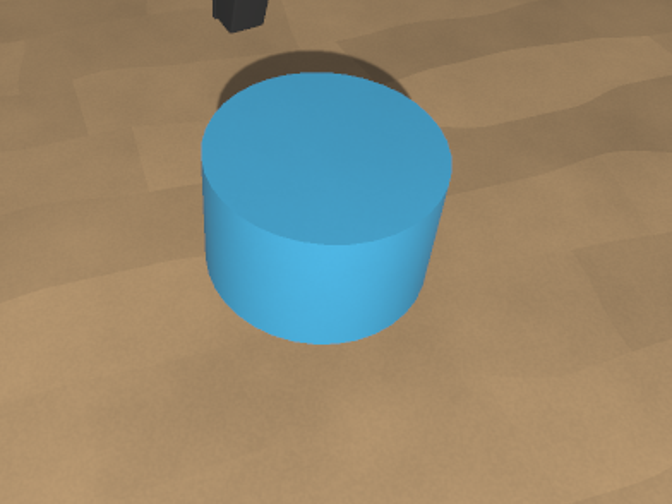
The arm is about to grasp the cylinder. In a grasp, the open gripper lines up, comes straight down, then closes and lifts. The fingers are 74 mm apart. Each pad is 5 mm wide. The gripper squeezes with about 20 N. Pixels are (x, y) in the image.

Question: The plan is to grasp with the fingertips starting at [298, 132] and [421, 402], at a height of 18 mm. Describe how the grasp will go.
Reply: A finger hits the cylinder on the way in.
